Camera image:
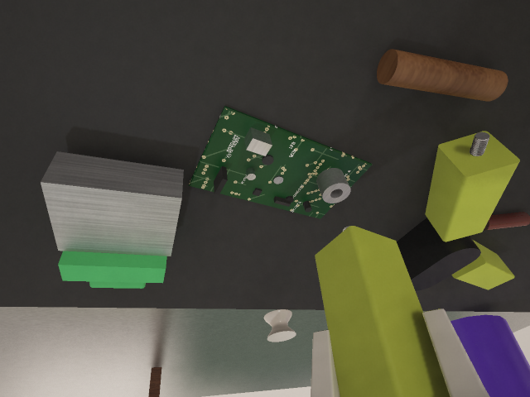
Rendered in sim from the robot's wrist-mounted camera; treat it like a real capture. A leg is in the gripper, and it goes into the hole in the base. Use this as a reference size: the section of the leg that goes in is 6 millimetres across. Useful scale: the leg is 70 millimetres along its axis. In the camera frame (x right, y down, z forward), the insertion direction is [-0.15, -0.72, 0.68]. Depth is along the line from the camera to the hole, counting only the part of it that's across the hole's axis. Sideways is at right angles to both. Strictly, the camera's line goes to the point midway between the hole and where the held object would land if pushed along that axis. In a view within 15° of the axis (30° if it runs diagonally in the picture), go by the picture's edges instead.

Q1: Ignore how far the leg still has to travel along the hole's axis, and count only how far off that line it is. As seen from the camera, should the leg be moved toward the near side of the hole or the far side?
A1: far
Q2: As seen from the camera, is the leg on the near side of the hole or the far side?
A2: near
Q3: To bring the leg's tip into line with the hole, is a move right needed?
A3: Yes
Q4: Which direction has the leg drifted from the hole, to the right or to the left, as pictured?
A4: It has drifted to the left.
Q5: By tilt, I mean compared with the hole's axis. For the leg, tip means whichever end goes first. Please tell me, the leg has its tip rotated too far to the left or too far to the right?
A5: Too far to the right.
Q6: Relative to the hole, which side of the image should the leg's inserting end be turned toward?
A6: Left
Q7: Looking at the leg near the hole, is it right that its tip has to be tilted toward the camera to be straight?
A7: Yes
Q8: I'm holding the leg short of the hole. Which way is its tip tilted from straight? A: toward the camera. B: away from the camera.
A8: B
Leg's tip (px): (349, 229)
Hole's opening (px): (336, 193)
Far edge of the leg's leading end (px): (350, 233)
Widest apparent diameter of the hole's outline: 13 px
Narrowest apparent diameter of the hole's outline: 8 px
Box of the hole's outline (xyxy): [330, 189, 342, 197]
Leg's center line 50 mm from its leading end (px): (382, 350)
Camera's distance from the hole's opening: 15.4 cm
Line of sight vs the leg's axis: 55°
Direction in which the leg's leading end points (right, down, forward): [-0.03, -0.73, 0.69]
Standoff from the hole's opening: 24 mm
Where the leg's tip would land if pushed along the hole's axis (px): (332, 191)
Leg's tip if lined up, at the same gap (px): (353, 231)
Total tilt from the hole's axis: 7°
